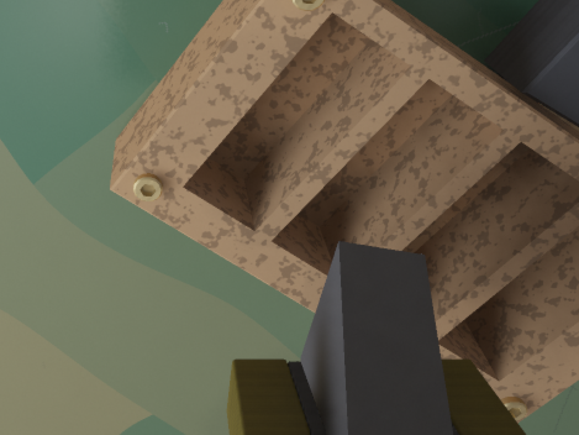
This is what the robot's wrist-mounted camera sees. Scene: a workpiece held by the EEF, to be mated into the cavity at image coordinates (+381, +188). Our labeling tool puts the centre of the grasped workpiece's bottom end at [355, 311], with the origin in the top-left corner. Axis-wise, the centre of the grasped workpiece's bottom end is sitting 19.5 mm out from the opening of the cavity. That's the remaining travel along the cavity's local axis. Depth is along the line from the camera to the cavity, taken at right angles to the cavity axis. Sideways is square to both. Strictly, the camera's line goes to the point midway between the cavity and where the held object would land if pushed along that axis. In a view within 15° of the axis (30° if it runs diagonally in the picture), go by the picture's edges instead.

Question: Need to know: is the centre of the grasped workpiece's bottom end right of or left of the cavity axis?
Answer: Left

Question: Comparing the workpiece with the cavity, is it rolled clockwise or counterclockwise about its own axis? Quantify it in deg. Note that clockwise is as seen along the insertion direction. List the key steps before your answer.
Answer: Across its leading end, its midline runs from [317, 304] to [393, 318]
Matched to the cavity, that would run from [326, 295] to [382, 327]
So it's rolled about 33° counterclockwise
So: Counterclockwise, 33°

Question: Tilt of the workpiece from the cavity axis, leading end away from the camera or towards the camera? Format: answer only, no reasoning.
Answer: Towards

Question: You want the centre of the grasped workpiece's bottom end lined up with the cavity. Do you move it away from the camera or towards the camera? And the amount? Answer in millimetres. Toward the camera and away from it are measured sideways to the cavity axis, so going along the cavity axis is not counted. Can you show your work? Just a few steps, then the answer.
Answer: Leading end at [355, 311], cavity at [381, 188]
Gap along the axis ≈ 19.5 mm
Pushed straight in, it lands at [328, 239]
Its miss has a component of 30.7 px away from the camera
Scale that way ≈ 4.33 px/mm
Offset = 30.7 / 4.33 = 7.1 mm
So: Towards, 7.1 mm

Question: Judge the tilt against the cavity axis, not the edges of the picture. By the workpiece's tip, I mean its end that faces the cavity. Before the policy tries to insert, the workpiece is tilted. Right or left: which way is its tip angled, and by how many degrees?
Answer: Right, 16 degrees

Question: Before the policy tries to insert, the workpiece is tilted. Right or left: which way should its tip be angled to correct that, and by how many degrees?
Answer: Left, 16 degrees
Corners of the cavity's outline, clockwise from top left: [429, 78], [504, 130], [339, 283], [270, 241]
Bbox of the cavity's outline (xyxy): [270, 78, 504, 283]
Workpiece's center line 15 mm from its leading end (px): [360, 401]
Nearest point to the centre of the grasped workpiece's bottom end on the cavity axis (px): [418, 256]
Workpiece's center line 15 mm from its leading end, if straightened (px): [382, 385]
